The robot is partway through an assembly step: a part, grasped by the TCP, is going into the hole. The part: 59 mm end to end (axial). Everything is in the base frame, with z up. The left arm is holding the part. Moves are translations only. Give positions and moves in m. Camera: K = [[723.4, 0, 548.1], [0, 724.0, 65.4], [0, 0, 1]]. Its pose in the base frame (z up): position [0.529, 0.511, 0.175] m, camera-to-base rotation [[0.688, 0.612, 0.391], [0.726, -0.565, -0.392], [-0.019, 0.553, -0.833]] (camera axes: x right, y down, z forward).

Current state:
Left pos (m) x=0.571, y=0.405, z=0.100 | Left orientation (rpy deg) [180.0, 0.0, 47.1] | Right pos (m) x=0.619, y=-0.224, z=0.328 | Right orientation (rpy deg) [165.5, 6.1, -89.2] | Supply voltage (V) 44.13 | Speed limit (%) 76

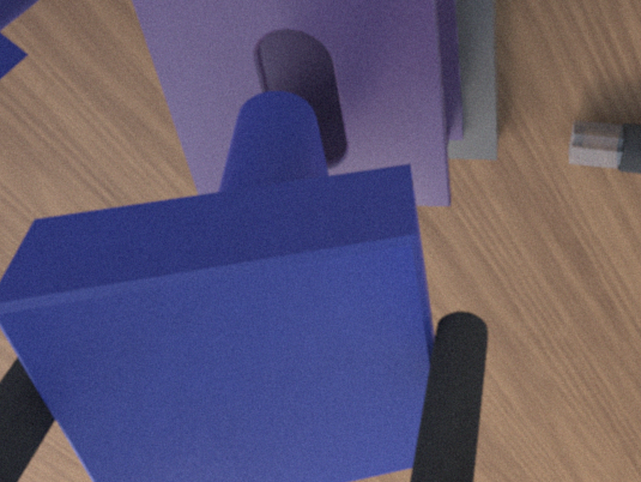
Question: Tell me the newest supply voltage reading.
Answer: 44.13 V
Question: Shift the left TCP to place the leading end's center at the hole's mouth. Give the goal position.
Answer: x=0.567, y=0.408, z=0.085
